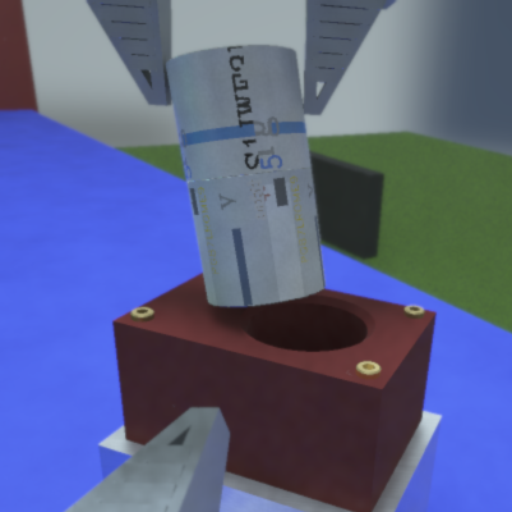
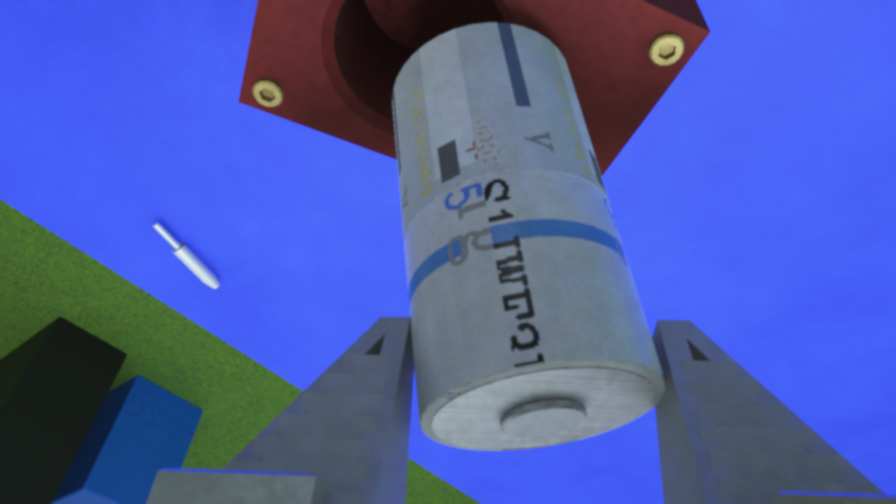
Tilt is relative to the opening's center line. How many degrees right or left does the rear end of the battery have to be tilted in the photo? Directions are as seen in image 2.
11° left.
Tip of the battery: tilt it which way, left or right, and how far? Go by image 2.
11° to the right
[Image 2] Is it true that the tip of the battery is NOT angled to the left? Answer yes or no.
no
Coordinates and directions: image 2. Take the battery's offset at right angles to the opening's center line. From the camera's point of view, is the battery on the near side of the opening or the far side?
The far side.
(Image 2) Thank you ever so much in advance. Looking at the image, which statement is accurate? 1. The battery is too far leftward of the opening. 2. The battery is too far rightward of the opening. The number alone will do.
2
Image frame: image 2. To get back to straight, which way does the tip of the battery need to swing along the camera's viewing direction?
Away from the camera
